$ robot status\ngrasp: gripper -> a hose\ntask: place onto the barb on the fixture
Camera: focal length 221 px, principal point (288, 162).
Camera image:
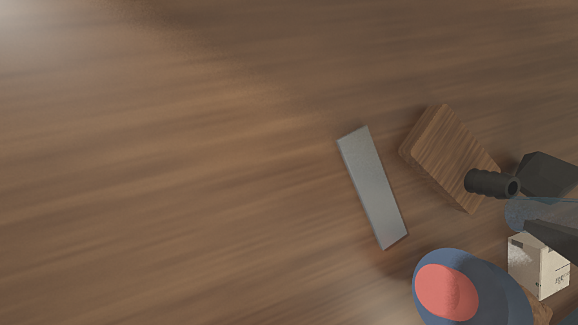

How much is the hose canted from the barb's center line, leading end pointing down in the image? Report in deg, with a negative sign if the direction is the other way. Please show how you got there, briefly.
Leading end at (516, 213)
10 mm back along its center line: (543, 216)
If it were straight, that would be at (544, 221)
The difference has a component of 4.7 px up in the image
At about 2.21 px/mm, that's 4.7 / 2.21 = 2.1 mm
Its rear end leans asin(2.1 / 10) = 12° that way, so its leading end points down in the image
Final answer: 12
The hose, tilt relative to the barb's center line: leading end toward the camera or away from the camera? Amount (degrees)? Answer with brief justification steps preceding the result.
If it were straight, the hose would be seen about 64° from end-on
It's seen about 60° from end-on
Its rear end leans 64 - 60 = 4° toward the camera, so its leading end points away from the camera
Final answer: Away, 4 deg
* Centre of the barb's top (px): (512, 188)
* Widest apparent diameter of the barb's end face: 23 px
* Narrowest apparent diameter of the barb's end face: 15 px
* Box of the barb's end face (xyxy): [504, 177, 520, 199]
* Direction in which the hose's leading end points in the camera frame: [-0.26, 0.10, 0.96]
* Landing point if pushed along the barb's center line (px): (508, 211)
